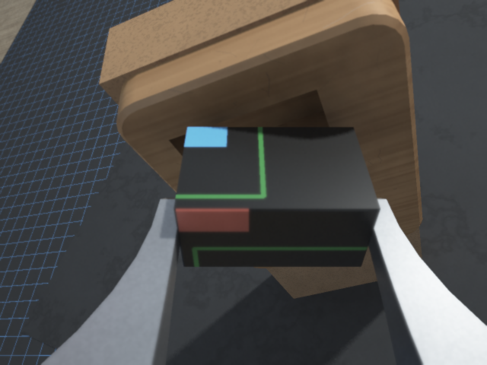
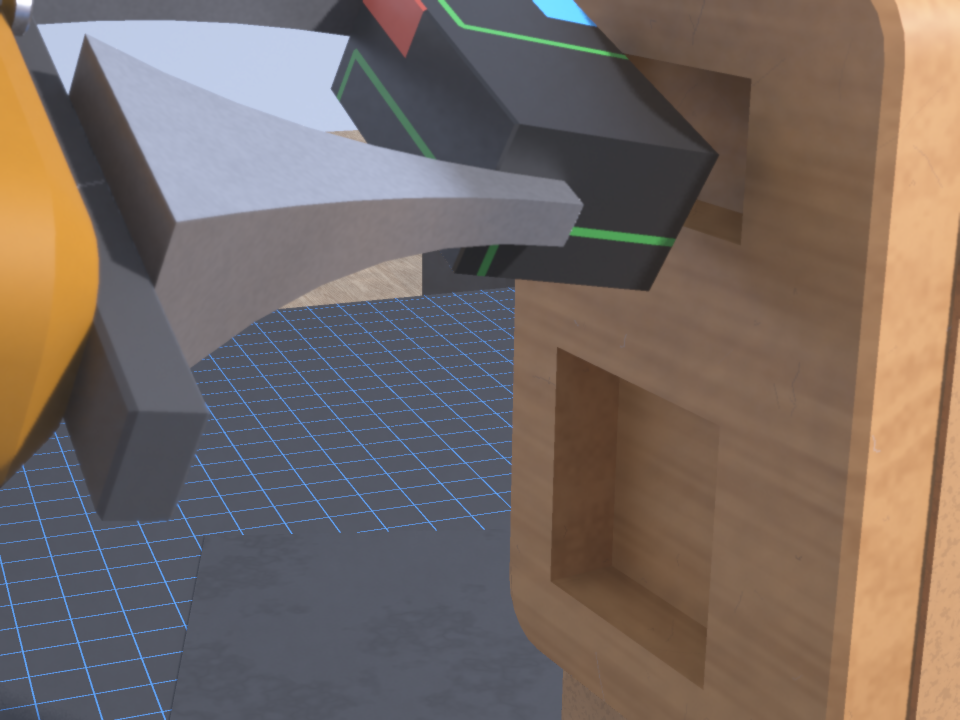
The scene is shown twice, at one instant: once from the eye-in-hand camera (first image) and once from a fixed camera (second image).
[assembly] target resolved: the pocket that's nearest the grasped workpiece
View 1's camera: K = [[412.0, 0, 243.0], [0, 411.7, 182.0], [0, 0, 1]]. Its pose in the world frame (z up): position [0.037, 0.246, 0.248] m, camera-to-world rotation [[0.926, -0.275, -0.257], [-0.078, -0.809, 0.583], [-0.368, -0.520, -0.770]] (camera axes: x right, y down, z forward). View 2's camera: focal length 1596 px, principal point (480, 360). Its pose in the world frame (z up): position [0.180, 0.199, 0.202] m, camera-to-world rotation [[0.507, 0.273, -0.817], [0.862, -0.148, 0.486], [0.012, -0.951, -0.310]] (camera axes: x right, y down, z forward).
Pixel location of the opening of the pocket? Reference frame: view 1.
(252, 139)
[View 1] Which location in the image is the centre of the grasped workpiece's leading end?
(268, 156)
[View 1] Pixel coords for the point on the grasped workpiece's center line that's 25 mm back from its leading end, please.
(273, 230)
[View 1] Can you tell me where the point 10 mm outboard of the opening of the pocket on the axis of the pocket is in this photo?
(256, 167)
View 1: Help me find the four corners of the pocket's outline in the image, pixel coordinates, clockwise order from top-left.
(168, 140), (316, 89), (333, 138), (201, 179)
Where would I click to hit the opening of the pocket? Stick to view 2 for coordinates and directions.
(643, 136)
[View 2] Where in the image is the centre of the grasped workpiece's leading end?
(606, 135)
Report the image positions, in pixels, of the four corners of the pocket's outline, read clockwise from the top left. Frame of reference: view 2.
(558, 40), (751, 78), (740, 245), (554, 183)
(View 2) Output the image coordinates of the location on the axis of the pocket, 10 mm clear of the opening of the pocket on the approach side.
(579, 142)
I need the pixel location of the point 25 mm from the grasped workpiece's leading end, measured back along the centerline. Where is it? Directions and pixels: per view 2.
(435, 108)
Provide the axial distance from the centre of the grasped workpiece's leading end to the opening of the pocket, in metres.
0.009 m
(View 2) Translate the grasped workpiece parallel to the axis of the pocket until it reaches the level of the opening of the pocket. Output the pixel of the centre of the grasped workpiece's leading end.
(663, 129)
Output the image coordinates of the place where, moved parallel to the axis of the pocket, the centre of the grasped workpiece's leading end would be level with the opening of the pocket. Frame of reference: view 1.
(265, 131)
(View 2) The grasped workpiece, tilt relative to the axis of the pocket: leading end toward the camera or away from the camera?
Away
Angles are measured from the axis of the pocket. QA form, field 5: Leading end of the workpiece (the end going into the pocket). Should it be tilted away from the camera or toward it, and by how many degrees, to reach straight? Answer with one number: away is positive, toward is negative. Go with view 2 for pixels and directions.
-2°
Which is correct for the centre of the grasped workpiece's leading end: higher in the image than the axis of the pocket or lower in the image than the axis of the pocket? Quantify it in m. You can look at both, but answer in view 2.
Higher, 0.001 m
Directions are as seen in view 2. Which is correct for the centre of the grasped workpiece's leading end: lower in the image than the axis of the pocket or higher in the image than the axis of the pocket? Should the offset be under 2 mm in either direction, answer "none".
none
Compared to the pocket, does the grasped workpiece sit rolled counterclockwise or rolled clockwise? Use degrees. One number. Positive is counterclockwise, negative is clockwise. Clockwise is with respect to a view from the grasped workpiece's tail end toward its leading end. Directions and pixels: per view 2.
-22
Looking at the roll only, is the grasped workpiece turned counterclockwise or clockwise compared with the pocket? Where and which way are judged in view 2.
Clockwise
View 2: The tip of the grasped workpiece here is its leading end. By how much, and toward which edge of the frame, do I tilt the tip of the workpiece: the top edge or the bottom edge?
11° toward the top edge
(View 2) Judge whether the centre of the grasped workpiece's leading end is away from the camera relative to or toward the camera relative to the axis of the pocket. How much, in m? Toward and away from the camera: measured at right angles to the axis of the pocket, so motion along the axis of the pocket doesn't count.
Toward, 0.004 m
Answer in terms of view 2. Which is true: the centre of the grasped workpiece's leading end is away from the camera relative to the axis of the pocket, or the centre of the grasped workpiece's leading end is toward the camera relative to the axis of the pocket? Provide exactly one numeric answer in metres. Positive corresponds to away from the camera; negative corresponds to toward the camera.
-0.004
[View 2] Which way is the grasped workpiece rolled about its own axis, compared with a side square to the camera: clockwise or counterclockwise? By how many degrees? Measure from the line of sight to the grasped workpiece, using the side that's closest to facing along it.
Clockwise, 26°
